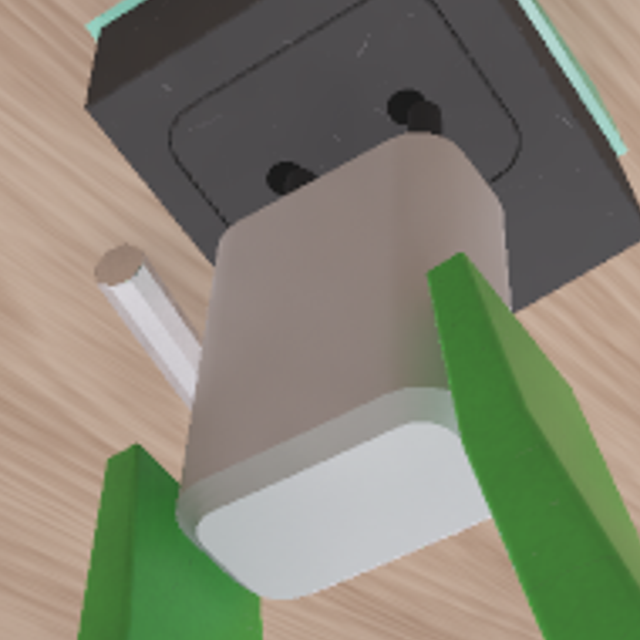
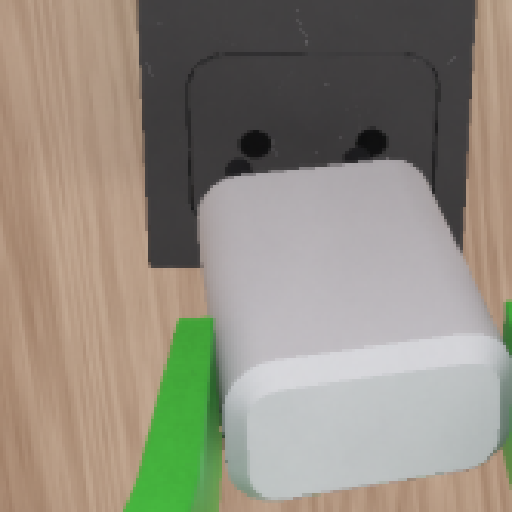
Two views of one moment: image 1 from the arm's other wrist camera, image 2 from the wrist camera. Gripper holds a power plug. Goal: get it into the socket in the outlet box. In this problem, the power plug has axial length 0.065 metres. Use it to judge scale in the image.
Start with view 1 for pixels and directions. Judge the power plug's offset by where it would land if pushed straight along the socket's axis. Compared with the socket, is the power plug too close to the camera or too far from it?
Too close
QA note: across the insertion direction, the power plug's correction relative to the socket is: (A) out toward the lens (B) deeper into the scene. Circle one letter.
B
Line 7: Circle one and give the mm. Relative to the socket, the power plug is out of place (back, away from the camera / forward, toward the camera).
Forward, toward the camera, 1.9 mm
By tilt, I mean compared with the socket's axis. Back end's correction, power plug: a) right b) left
a
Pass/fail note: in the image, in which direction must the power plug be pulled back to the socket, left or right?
Left
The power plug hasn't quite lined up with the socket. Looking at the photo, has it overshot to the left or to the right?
It has overshot to the right.
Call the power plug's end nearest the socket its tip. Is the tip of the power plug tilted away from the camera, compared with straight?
No
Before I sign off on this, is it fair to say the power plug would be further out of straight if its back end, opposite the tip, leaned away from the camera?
Yes
